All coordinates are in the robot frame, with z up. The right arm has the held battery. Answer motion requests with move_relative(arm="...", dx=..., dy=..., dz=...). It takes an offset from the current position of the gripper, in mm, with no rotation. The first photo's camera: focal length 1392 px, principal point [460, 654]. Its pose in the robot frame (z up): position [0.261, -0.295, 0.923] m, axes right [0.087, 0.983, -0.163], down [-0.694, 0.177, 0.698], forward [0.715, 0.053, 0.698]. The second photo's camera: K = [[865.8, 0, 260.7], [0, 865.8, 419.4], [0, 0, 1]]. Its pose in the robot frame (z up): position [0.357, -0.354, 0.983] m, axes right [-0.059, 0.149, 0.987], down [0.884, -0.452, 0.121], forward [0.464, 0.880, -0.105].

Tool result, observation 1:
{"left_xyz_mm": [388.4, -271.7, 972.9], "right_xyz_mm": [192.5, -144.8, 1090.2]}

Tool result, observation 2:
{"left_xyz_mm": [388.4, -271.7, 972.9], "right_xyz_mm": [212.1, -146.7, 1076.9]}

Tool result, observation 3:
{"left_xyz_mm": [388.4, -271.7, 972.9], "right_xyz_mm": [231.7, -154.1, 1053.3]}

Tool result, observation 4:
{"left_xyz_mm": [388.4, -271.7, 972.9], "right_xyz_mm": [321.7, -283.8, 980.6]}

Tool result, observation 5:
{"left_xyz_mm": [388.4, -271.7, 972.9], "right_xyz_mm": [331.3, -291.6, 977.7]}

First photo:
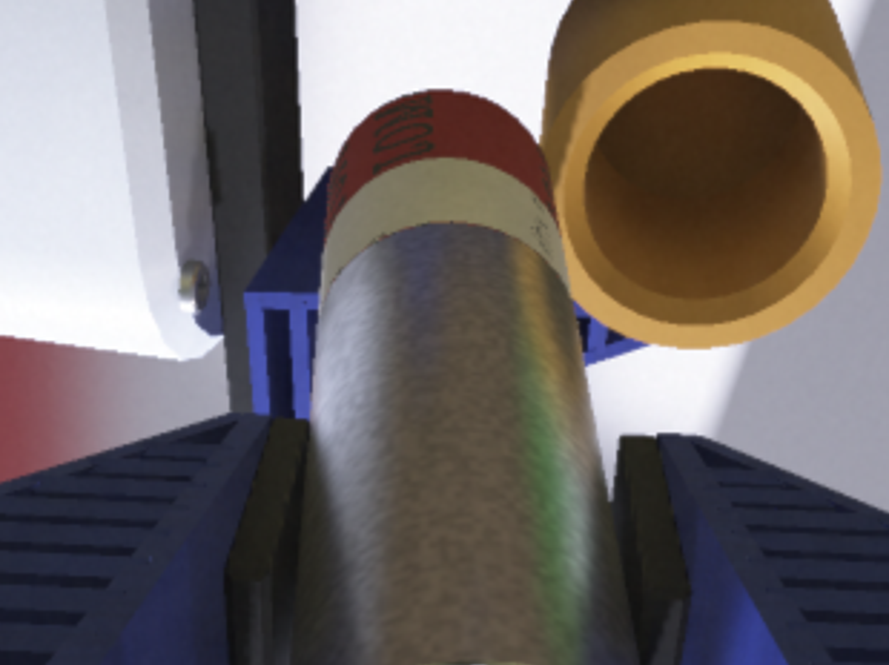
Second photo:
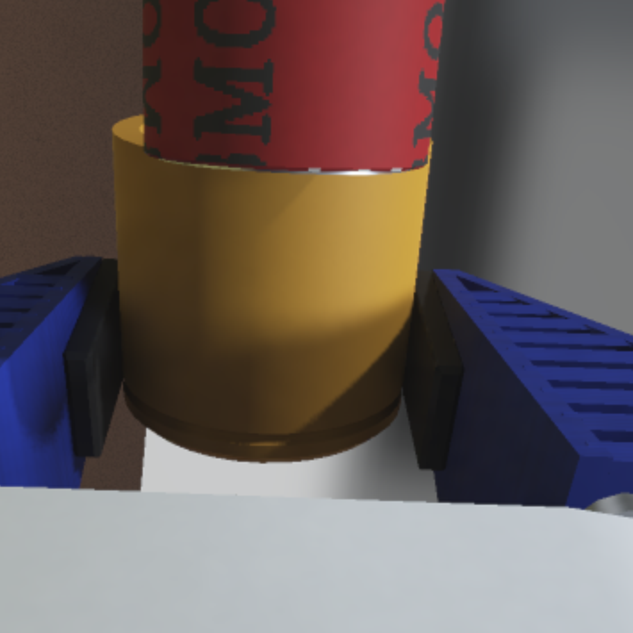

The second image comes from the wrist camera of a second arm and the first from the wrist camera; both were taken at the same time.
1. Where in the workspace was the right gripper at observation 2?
[212.1, -146.7, 1076.9]
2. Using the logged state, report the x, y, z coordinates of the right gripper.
[331.3, -291.6, 977.7]
